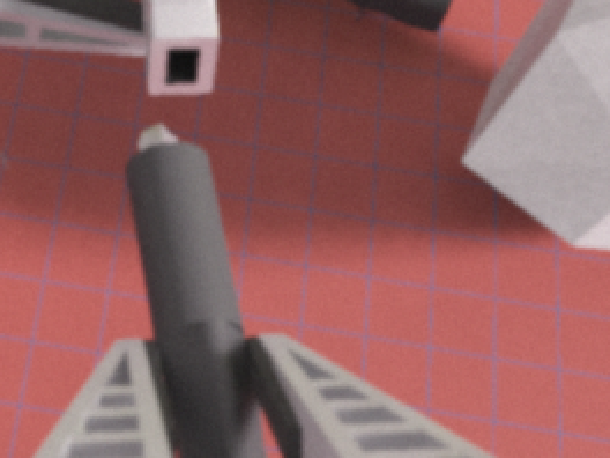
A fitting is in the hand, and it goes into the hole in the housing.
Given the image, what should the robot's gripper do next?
Tilt the fitting's tail end 6° left, pivoting on its tip. Roll it 30° clockwise, as seen from its tail end. Shift the fitting 4.0 mm right and 2.9 mm toward the camera. Then guide it straight in.
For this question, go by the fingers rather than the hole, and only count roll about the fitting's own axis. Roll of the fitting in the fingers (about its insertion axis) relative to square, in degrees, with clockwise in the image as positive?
-30°
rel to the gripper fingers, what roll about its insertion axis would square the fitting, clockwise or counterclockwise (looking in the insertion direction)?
clockwise
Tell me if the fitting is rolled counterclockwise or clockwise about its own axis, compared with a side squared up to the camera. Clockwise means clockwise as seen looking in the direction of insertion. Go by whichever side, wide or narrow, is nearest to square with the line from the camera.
Counterclockwise
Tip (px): [160, 136]
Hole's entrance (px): [182, 66]
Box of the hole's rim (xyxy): [164, 47, 201, 85]
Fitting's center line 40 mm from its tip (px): [209, 391]
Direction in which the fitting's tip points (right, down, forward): [-0.13, -0.84, 0.53]
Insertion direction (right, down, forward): [-0.04, -0.85, 0.52]
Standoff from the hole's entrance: 10.1 mm
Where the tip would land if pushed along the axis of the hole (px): [156, 80]
